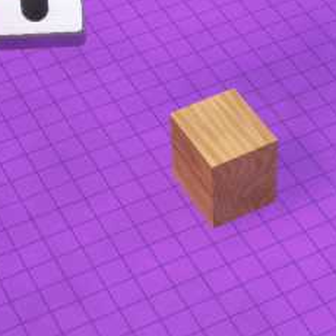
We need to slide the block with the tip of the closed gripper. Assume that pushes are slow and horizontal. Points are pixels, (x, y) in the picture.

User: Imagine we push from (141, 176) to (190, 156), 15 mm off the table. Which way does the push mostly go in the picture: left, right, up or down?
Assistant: right

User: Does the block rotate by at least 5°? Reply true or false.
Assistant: true
